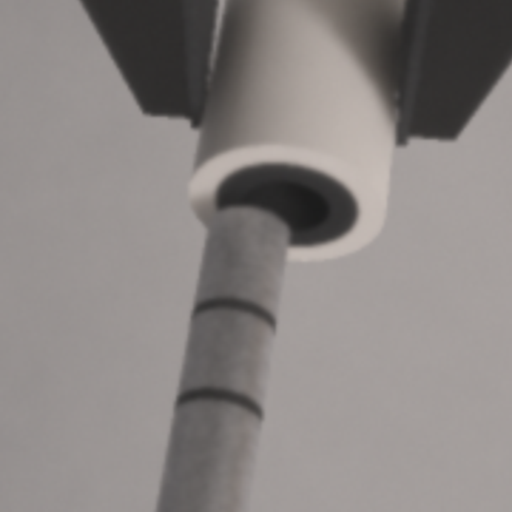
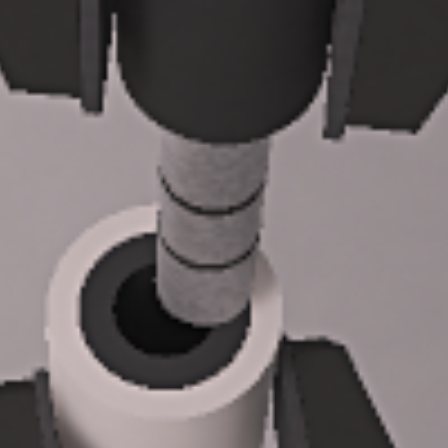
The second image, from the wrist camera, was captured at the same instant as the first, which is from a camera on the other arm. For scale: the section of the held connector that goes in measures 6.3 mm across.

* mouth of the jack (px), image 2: (164, 309)
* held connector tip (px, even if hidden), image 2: (204, 286)
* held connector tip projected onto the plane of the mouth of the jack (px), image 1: (252, 207)
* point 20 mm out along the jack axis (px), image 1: (251, 436)
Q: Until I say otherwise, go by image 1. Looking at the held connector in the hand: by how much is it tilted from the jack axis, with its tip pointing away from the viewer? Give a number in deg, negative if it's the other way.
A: 0.0
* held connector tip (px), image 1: (250, 220)
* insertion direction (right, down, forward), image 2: [0.06, 0.46, 0.89]
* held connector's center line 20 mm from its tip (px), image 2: (215, 140)
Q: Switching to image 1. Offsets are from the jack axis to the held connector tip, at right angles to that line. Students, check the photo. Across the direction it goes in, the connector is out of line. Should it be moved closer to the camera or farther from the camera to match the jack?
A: Closer
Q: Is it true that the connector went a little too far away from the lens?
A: Yes
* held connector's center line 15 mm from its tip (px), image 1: (222, 390)
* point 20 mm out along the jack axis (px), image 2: (171, 167)
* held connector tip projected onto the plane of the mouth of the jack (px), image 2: (203, 294)
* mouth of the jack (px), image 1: (286, 206)
